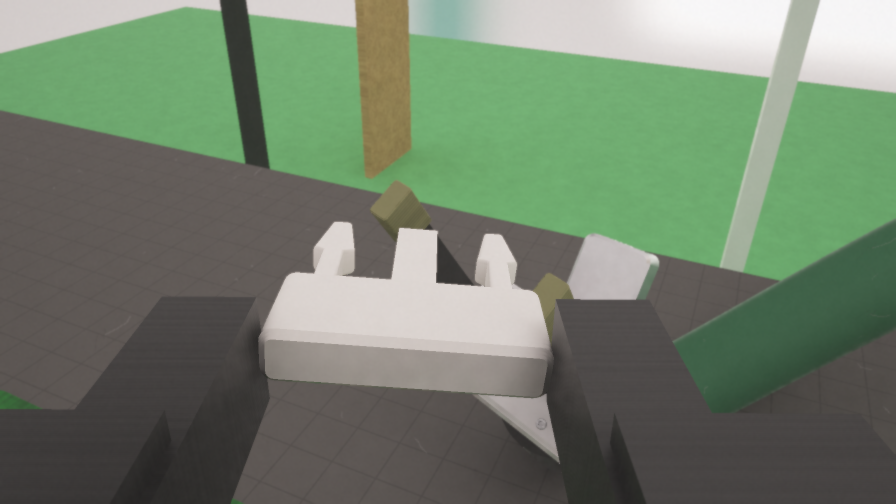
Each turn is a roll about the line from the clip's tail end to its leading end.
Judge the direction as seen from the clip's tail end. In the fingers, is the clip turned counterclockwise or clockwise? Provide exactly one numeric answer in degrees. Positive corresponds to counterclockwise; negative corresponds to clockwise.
-4
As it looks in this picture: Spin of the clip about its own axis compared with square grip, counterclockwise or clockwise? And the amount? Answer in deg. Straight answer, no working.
Clockwise, 4 deg
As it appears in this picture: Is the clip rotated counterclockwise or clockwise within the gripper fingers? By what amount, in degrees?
Clockwise, 4 deg
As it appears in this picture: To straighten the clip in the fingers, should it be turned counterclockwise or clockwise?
Counterclockwise
